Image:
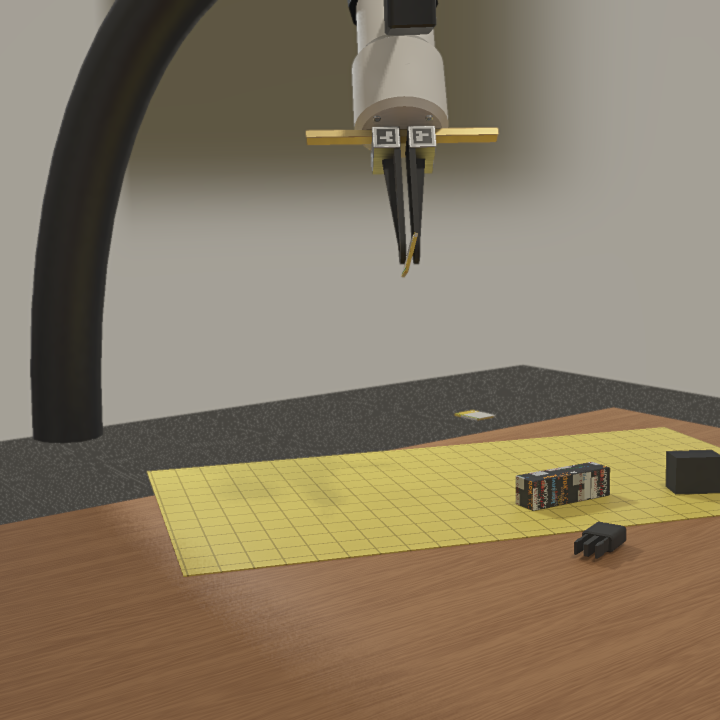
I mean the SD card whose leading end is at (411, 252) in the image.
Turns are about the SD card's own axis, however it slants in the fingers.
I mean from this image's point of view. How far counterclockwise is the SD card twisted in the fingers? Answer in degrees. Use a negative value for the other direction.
-16

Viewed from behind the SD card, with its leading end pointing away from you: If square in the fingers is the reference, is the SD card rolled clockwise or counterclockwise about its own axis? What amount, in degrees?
Counterclockwise, 16°

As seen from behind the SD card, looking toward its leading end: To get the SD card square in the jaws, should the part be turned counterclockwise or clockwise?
Clockwise
